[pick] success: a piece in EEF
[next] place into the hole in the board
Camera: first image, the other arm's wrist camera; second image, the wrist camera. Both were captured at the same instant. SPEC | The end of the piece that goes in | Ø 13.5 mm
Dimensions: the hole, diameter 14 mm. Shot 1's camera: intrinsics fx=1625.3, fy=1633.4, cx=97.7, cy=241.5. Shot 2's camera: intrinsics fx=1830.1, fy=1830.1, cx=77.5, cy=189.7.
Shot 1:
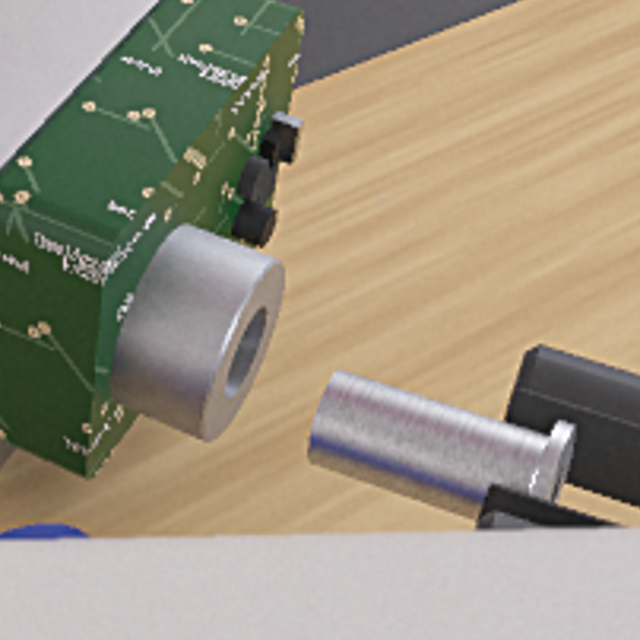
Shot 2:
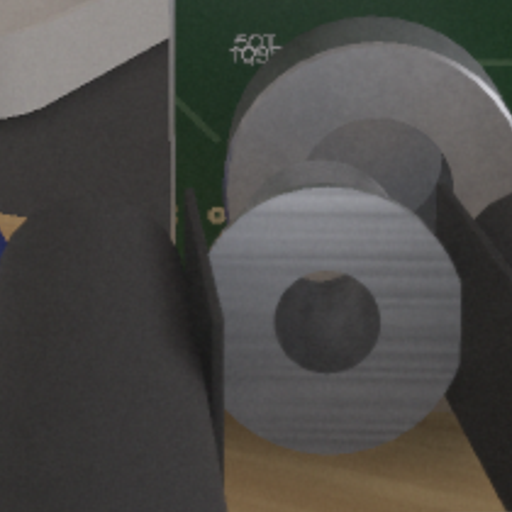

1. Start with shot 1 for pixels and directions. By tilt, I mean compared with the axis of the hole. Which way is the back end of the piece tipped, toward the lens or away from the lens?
Toward the lens
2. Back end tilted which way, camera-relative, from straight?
Toward the camera.
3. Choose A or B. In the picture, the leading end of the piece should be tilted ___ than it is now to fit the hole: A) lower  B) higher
B
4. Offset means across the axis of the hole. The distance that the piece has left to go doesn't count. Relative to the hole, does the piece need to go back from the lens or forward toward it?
Back from the lens, 3.4 mm.
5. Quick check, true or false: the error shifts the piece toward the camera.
True
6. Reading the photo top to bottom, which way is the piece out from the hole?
Toward the bottom
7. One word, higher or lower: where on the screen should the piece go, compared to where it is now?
higher
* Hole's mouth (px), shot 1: [246, 352]
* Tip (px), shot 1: [326, 416]
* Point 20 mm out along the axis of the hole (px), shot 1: [379, 407]
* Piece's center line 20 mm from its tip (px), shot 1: [469, 464]
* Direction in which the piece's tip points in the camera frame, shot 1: [-0.88, -0.27, 0.38]
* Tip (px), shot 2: [320, 239]
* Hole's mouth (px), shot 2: [375, 193]
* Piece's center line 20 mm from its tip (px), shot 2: [324, 288]
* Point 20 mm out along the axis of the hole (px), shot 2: [386, 256]
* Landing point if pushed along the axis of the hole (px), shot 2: [317, 196]
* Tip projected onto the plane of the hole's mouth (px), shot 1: [231, 376]
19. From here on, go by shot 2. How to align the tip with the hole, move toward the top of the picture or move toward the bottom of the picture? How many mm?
0.4 mm up
